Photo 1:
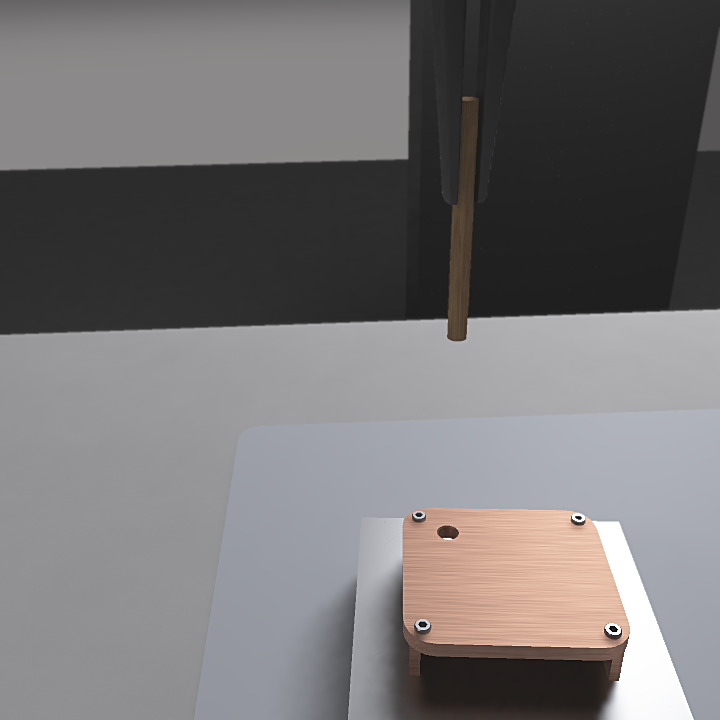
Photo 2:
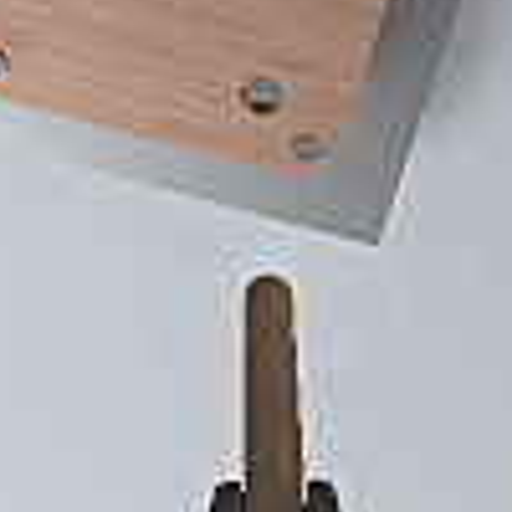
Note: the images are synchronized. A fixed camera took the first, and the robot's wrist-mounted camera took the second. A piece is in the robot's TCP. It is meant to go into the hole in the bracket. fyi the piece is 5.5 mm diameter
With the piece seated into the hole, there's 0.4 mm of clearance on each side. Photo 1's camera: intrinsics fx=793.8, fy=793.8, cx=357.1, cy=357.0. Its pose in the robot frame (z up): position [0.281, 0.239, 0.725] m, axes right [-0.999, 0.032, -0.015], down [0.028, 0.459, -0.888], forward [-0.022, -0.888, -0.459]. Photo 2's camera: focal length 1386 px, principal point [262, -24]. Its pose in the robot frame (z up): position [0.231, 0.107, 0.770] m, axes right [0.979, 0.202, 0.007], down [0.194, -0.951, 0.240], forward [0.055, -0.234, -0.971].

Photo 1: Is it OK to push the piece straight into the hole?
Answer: Yes. It's lined up and straight, so push it straight in.
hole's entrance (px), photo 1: [447, 532]
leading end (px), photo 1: [456, 337]
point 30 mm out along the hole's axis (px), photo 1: [451, 456]
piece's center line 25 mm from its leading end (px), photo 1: [460, 254]
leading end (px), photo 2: [268, 296]
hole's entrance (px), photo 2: [263, 94]
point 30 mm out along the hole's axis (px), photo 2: [264, 163]
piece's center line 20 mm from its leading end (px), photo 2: [271, 389]
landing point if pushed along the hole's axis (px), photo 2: [263, 94]
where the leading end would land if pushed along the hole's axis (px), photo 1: [447, 532]
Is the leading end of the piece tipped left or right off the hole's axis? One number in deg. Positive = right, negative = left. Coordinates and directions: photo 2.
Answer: 0
